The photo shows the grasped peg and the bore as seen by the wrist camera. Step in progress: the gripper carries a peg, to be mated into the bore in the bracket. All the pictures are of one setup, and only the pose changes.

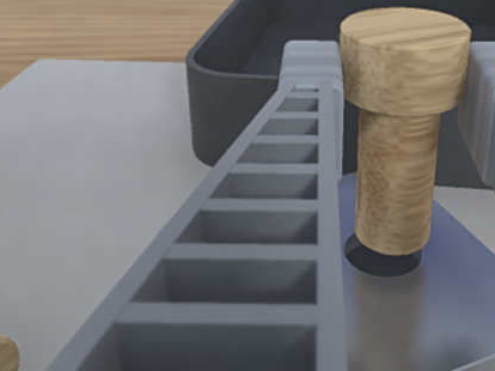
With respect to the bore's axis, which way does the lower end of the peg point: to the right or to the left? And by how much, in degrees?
0°
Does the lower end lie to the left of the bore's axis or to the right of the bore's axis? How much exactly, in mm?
1.8 mm right
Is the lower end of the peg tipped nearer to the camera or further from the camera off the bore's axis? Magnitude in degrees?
0°
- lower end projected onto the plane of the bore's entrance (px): (390, 250)

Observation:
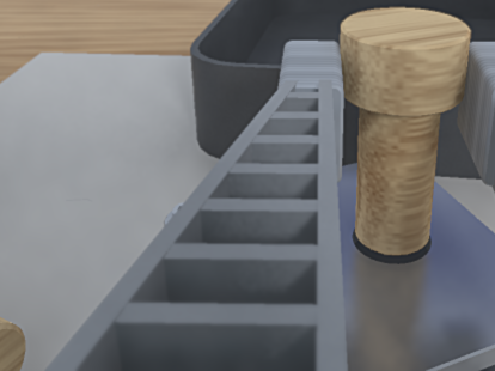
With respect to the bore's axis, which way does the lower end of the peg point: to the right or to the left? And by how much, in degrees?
0°
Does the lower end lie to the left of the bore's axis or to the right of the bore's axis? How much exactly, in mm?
0.0 mm
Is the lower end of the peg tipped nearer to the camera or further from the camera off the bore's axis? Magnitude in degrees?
0°
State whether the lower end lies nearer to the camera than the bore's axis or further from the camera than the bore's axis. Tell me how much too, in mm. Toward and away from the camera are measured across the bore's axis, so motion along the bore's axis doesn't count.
0.0 mm
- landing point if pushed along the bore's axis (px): (391, 238)

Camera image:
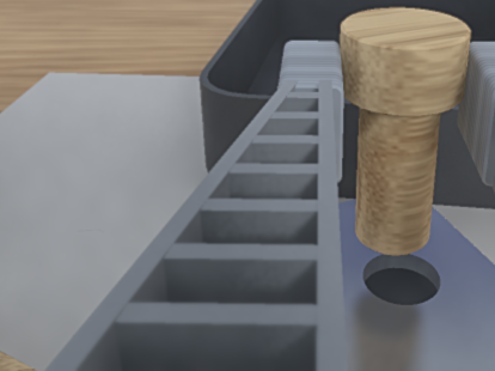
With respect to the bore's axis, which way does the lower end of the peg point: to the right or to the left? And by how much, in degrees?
0°
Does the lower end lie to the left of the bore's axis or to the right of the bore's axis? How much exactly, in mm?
2.7 mm left
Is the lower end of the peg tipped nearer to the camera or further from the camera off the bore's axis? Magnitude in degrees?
0°
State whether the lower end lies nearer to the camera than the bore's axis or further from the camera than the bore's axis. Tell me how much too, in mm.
0.8 mm further
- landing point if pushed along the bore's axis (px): (389, 273)

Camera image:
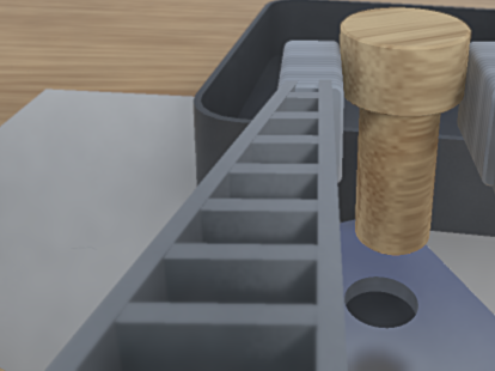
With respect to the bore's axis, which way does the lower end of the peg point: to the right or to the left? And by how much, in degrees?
1° right
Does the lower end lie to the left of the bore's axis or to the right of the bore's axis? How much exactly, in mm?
1.1 mm right
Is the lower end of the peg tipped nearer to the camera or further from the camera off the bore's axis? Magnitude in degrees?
2° further
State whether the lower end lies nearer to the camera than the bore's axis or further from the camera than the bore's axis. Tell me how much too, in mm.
2.1 mm nearer
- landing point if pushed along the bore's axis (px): (385, 307)

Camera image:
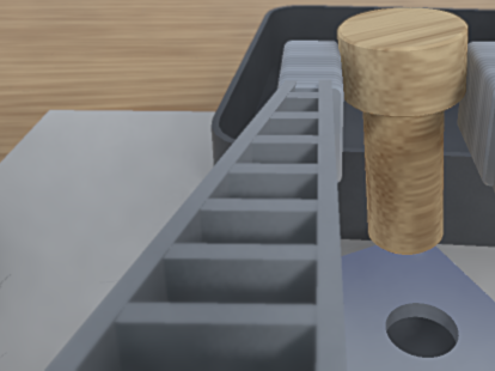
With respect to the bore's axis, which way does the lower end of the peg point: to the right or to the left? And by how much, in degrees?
4° right
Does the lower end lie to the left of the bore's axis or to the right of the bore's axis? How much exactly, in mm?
5.4 mm left
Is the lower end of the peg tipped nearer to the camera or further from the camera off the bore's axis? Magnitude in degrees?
1° further
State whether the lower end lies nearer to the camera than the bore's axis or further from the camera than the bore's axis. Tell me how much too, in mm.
2.4 mm nearer
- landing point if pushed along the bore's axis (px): (398, 332)

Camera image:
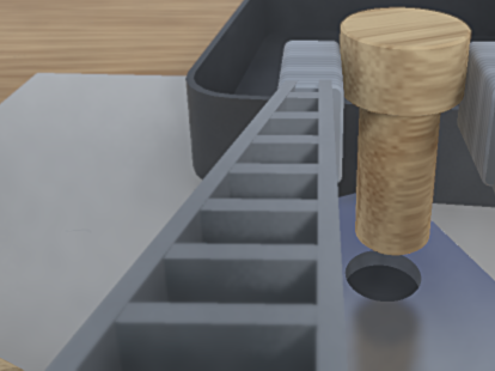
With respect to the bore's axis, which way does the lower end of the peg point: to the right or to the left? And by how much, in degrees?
0°
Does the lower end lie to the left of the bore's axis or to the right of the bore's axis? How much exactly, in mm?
1.4 mm right
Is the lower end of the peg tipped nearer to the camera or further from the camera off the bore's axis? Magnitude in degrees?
0°
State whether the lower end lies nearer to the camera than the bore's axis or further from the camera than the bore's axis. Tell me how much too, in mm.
0.8 mm nearer
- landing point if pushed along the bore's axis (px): (389, 277)

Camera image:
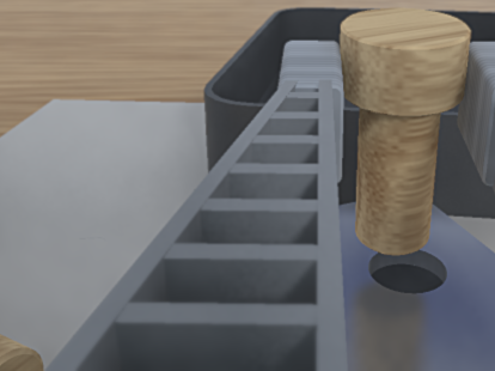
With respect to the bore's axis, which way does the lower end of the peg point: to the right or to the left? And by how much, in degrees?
1° left
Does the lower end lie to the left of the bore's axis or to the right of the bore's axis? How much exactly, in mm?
3.7 mm left
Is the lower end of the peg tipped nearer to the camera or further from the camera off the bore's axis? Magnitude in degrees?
5° further
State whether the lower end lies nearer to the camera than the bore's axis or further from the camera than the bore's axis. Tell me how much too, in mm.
0.6 mm further
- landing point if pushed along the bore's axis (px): (390, 266)
